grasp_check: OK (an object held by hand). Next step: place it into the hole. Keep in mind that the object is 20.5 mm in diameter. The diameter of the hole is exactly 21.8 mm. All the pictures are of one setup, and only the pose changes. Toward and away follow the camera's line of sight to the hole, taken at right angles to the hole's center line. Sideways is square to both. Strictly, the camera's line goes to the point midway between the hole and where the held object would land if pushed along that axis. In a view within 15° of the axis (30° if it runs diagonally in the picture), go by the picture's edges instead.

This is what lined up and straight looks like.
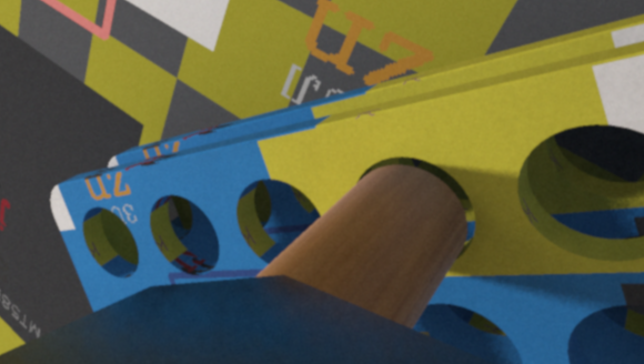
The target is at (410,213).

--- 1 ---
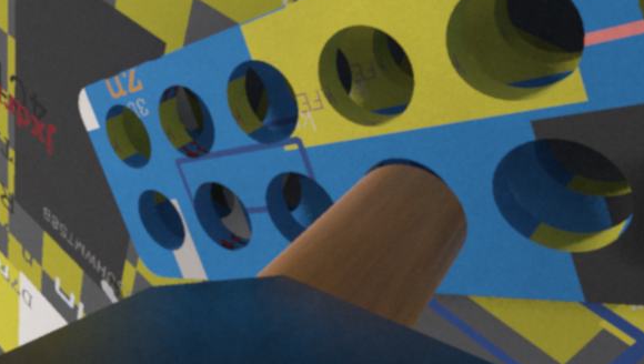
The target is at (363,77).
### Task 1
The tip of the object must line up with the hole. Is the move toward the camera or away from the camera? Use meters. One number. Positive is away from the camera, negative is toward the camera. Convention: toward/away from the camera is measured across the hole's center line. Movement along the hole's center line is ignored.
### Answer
+0.001
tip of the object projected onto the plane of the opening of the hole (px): (449,176)
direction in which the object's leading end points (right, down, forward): [0.62, -0.33, 0.72]

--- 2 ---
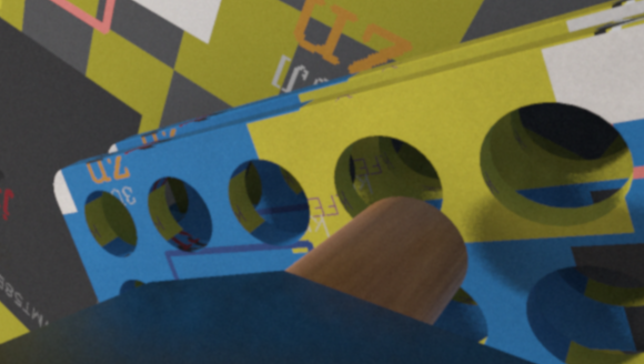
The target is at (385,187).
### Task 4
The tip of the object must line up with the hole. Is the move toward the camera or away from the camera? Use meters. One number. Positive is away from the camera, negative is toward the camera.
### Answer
-0.001
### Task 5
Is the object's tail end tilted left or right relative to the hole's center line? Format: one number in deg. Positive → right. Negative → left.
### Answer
-4
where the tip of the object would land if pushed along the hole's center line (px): (426,226)
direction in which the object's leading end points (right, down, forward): [0.63, -0.23, 0.74]

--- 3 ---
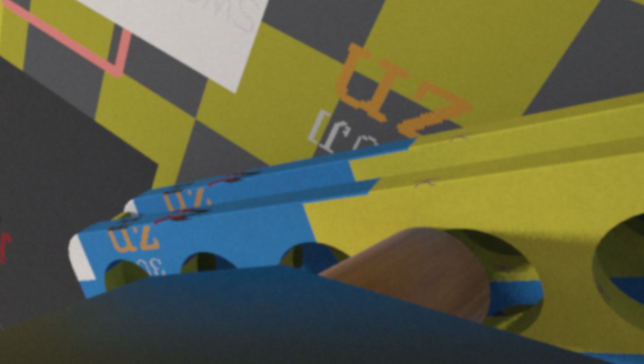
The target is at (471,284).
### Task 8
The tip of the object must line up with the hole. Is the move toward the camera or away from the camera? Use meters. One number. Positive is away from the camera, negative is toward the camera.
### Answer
-0.002
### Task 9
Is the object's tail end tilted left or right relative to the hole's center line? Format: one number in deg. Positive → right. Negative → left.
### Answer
-11
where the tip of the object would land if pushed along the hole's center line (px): (432,276)
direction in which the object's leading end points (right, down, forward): [0.69, -0.13, 0.71]

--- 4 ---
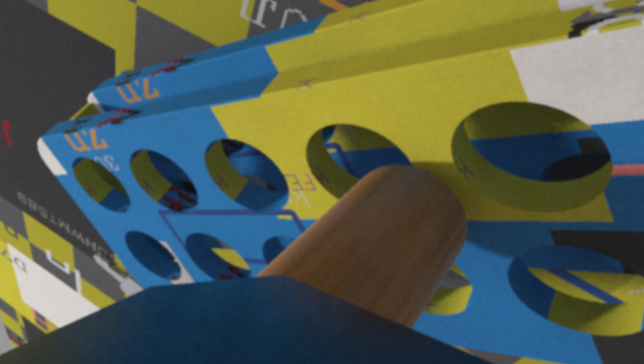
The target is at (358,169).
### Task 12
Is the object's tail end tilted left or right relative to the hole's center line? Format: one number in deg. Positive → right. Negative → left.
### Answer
-8
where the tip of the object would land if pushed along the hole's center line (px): (415,199)
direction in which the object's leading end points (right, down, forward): [0.62, -0.33, 0.72]
